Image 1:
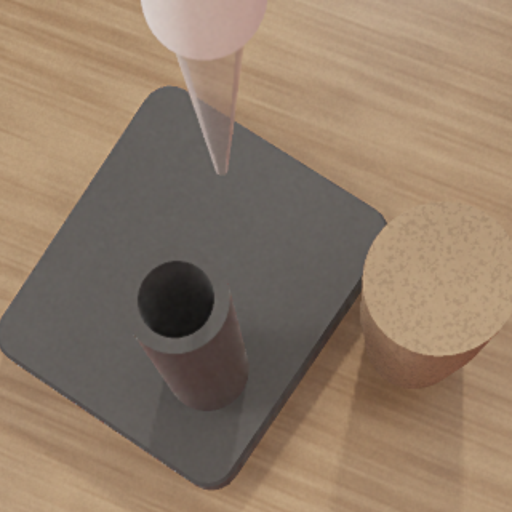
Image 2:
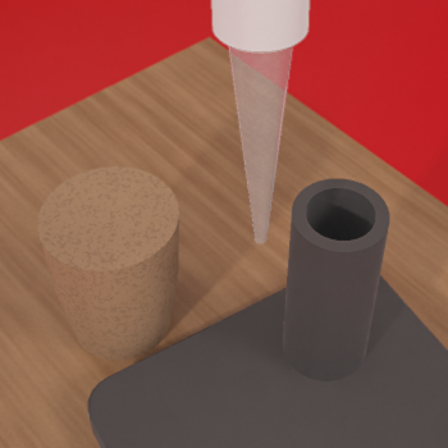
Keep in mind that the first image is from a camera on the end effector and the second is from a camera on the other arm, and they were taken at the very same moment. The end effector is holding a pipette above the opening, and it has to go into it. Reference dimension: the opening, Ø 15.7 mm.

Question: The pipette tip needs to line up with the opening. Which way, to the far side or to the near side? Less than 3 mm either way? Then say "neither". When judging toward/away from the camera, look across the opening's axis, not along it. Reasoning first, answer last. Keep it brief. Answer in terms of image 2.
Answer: Image 2: tip at (260, 239), opening at (340, 213)
Image 1: tip at (221, 169), opening at (175, 299)
Let g be the gap along the axis, d the offset away from image 2's camera, and s the offset to the right in image 2
s ≈ -16.4 mm
In image 2 it looks -7.3 mm out along the axis: 0.68 g + 0.74 d + 0.05 s = -7.3
In image 1 it looks 17.3 mm out along the axis: 0.38 g - 0.92 d + 0.09 s = 17.3
Solving: g = 8.7 mm, d = -16.8 mm
=> far side
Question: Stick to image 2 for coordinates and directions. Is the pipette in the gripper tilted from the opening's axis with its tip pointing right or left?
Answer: right
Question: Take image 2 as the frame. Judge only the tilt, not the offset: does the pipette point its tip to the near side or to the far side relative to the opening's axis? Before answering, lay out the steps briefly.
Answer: Tip at (260, 239)
50 mm back along its center line: (260, 22)
If it were straight, that would be at (268, 39)
The difference has a component of 18.5 px to the far side
At about 3.58 px/mm, that's 18.5 / 3.58 = 5.2 mm
Its tail end leans asin(5.2 / 50) = 6° that way, so its tip points to the near side
=> near side
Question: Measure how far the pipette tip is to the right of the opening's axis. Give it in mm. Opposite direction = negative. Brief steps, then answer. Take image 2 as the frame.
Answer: Tip at (260, 239), opening at (340, 213)
Gap along the axis ≈ 8.7 mm
Pushed straight in, it lands at (259, 267)
Its miss has a component of 76.3 px left
Scale that way ≈ 4.65 px/mm
Offset = 76.3 / 4.65 = 16.4 mm
=> -16.4
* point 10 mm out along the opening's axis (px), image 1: (166, 279)
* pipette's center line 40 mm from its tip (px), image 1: (208, 38)
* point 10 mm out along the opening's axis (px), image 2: (344, 182)
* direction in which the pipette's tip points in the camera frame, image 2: [-0.03, 0.81, 0.58]
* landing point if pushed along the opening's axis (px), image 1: (226, 192)
